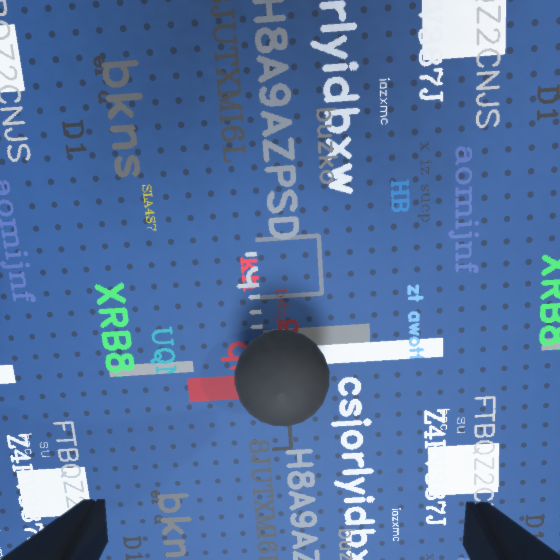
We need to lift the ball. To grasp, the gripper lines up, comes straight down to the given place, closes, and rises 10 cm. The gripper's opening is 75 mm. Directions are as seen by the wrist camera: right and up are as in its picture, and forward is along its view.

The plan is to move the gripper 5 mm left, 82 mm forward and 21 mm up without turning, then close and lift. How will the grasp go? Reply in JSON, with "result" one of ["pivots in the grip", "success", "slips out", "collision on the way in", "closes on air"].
{"result": "success"}

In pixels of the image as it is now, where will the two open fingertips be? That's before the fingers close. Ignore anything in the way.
[167, 359] and [368, 360]

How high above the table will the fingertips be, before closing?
17 mm

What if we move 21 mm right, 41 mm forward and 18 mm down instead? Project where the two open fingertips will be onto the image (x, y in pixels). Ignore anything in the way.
[227, 514] and [485, 516]

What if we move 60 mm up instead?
[107, 235] and [463, 236]
